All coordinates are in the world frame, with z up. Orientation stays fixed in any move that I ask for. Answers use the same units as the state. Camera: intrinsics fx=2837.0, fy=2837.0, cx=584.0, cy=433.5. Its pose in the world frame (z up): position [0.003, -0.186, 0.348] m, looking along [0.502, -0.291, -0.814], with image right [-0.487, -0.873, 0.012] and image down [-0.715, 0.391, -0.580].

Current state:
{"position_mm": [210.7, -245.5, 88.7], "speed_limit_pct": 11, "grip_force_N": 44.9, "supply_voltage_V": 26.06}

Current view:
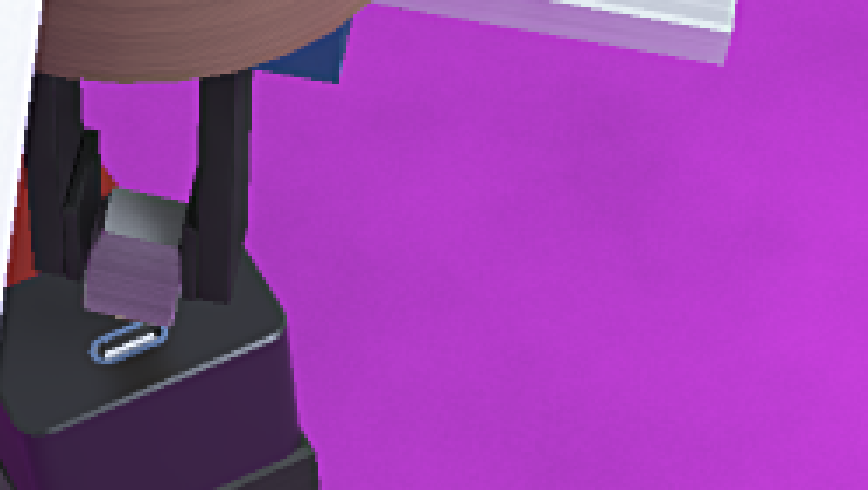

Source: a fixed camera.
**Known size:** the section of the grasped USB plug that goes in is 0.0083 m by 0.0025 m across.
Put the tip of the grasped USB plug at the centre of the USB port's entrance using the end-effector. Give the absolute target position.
[209.9, -244.6, 84.1]
